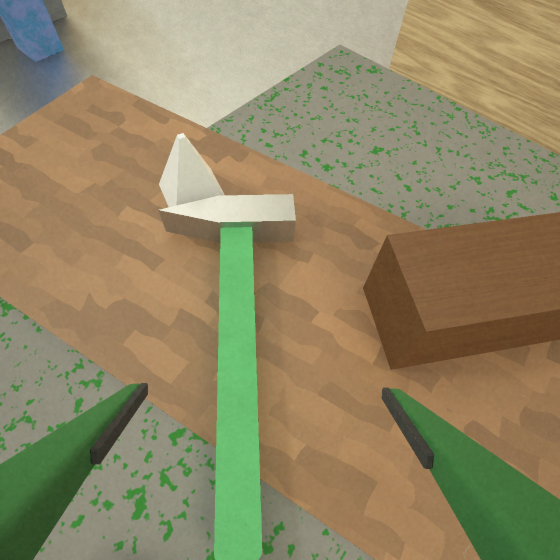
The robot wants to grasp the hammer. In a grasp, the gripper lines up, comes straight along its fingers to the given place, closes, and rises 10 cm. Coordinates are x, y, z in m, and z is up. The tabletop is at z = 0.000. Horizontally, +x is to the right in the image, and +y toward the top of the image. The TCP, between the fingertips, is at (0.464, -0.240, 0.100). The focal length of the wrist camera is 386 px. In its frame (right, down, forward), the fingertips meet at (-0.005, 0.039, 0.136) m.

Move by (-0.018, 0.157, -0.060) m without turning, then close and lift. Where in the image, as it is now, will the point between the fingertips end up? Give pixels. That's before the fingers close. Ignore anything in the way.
(243, 183)

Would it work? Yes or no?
No
